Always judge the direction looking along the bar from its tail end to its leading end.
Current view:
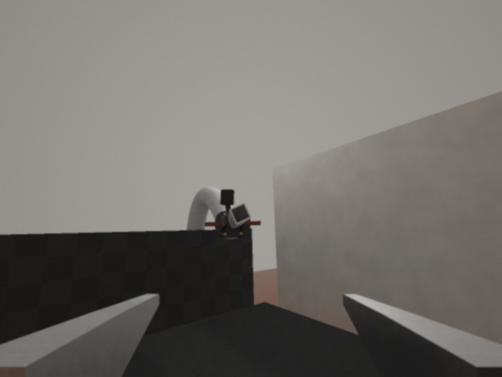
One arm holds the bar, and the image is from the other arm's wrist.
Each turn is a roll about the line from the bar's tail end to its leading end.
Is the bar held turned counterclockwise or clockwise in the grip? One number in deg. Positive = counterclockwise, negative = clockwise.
-23
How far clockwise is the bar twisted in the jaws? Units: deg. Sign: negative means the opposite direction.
23
